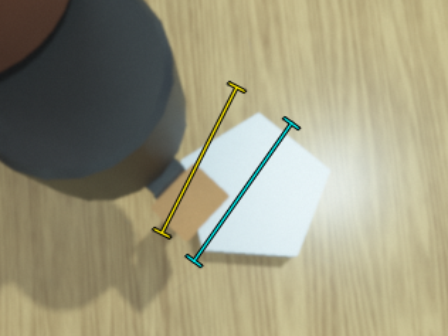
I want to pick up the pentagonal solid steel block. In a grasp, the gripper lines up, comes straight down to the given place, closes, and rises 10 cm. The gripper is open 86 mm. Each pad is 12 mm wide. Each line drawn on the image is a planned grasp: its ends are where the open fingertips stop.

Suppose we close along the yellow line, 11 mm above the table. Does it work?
No.
